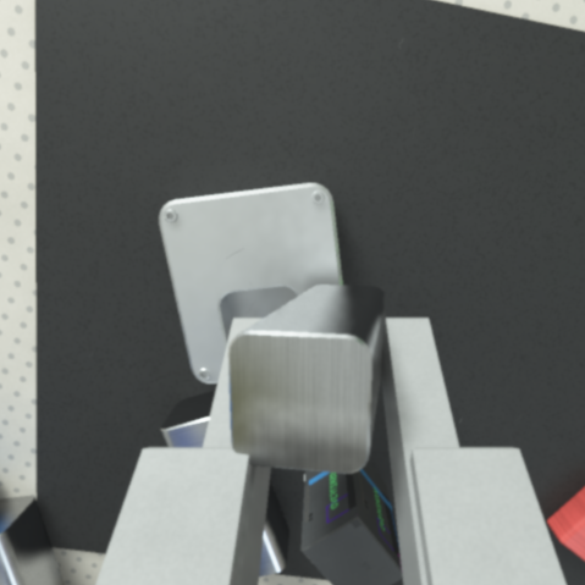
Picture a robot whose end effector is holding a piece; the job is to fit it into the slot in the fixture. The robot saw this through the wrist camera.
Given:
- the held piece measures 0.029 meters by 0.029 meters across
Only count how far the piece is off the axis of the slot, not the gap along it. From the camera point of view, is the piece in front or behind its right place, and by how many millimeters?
In front, 9.4 mm
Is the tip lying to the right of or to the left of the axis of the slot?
right
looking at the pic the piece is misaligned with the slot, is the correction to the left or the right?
to the left
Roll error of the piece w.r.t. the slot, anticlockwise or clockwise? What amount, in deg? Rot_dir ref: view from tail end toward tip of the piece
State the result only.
clockwise, 7.1°
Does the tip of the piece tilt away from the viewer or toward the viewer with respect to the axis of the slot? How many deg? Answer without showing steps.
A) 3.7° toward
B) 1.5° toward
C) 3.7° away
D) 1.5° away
C
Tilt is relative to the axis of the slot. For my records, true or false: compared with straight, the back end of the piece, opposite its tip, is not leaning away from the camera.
True
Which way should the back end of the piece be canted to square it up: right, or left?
It should be canted right.
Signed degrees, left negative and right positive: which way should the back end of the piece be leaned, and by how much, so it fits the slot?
+10.6°
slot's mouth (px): (262, 327)
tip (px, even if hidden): (346, 324)
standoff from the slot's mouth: 12.9 mm
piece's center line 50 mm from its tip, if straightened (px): (356, 377)
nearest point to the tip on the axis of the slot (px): (258, 337)
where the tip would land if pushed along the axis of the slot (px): (344, 314)
